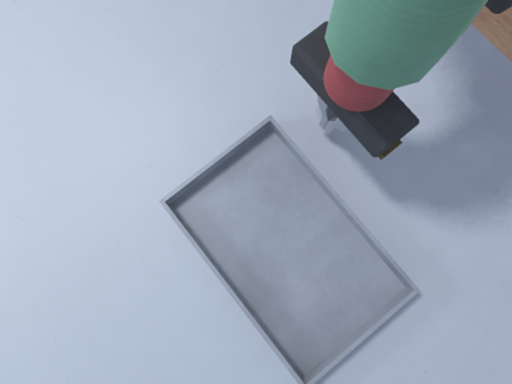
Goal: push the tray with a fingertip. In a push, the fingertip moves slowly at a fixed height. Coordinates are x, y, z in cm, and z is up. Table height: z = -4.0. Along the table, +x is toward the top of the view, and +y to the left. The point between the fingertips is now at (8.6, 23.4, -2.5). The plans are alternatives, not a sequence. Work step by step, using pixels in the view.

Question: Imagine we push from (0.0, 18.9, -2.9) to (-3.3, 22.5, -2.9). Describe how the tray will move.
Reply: Center of mass: (285, 244)
Path: (379, 210) to (342, 245)
Looking along the push, its line passes 3.7 cm left of the center of mass.
Pushing on the left turns it clockwise.
Answer: It slides, and turns clockwise by about 10° (seen from above).

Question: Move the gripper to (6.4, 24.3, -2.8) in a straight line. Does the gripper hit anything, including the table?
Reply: Path of the gripper's tip: (330, 124) to (321, 145)
Height above the table: 1.5 cm to 1.2 cm
Nothing is in the way.
Answer: No.

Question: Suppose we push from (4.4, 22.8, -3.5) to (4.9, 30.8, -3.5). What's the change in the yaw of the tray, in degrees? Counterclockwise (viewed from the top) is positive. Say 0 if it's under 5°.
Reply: Center of mass: (285, 244)
Path: (335, 167) to (256, 162)
Looking along the push, its line passes 8.0 cm right of the center of mass.
Pushing on the right turns it counterclockwise.
Answer: 21

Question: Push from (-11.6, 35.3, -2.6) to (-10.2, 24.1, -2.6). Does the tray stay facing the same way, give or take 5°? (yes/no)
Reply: Center of mass: (285, 244)
Path: (206, 337) to (329, 322)
Looking along the push, its line passes 7.4 cm right of the center of mass.
Pushing on the right turns it counterclockwise.
Answer: no

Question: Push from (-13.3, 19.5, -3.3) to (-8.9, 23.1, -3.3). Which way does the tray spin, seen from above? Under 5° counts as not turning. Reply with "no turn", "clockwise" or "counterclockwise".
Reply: Center of mass: (285, 244)
Path: (378, 356) to (338, 306)
Looking along the push, its line passes 0.2 cm right of the center of mass.
That leaves almost no lever to turn it.
Answer: no turn

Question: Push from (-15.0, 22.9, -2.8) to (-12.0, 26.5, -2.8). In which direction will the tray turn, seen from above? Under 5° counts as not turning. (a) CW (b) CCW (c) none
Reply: Center of mass: (285, 244)
Path: (343, 377) to (303, 342)
Looking along the push, its line passes 5.8 cm left of the center of mass.
Pushing on the left turns it clockwise.
Answer: a
